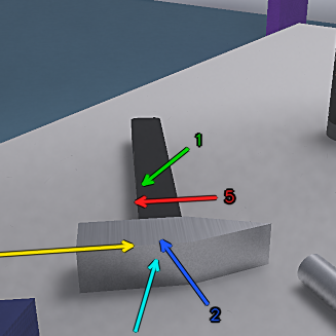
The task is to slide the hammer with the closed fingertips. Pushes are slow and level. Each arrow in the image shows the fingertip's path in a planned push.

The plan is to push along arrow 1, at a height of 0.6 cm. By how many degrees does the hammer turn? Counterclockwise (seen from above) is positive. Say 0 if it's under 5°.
18
